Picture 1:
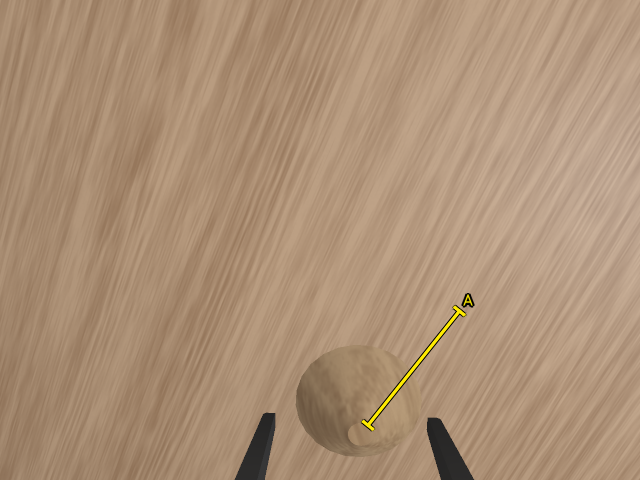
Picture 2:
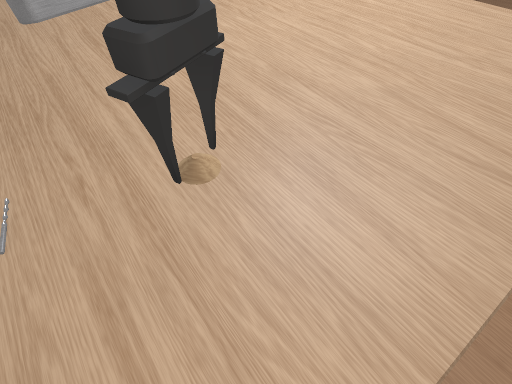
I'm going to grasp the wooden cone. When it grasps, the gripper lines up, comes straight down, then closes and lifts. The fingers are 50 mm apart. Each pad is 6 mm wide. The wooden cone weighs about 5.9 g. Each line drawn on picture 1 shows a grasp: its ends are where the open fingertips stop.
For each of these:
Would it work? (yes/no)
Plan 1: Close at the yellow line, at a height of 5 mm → no
